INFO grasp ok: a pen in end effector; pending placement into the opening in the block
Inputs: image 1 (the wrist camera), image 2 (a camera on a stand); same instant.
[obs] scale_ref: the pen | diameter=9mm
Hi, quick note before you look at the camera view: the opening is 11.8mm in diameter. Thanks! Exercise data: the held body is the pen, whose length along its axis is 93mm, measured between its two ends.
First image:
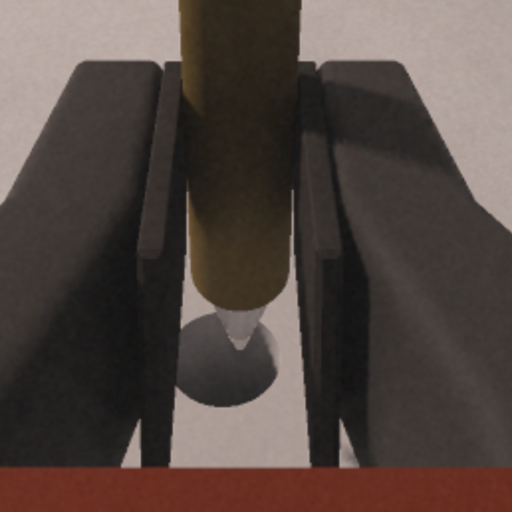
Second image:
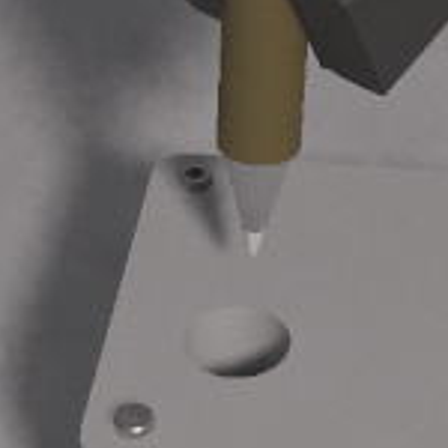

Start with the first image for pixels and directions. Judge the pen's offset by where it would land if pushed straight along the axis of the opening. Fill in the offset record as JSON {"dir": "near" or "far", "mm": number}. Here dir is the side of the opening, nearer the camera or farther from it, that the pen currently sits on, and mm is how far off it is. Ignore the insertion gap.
{"dir": "near", "mm": 4.9}
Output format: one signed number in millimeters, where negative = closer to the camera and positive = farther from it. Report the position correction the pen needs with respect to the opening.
4.9
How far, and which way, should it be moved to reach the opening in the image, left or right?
1.7 mm left
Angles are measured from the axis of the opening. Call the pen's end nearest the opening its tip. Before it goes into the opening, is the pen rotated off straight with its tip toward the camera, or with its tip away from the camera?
It's rotated with its tip away from the camera.
